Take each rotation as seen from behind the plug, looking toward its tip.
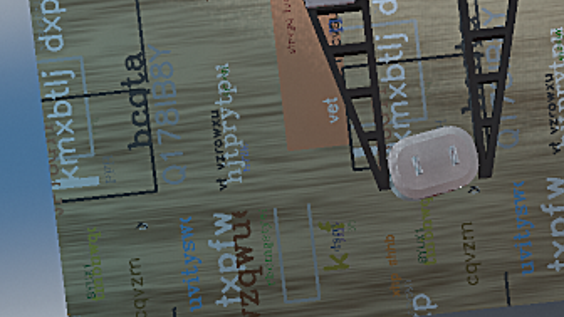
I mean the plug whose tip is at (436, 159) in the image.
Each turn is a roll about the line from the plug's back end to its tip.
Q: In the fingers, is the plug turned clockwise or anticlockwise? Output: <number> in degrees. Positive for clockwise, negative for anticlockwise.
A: 9
